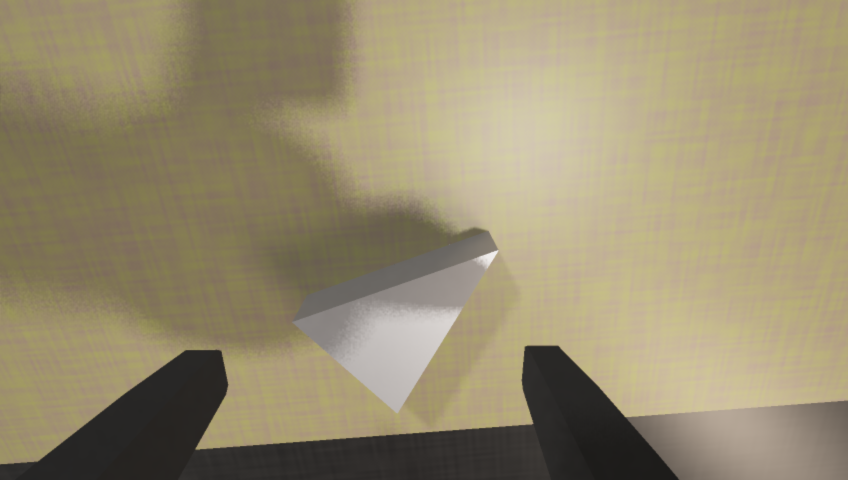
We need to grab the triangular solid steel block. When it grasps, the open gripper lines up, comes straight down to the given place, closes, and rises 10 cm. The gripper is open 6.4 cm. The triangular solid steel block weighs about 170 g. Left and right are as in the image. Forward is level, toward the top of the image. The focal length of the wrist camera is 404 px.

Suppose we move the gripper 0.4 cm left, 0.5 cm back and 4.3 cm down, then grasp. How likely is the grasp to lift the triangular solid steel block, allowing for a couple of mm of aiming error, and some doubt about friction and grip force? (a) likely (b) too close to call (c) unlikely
a

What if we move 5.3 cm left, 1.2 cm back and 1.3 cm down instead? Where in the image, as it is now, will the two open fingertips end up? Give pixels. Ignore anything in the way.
(45, 377) and (300, 374)
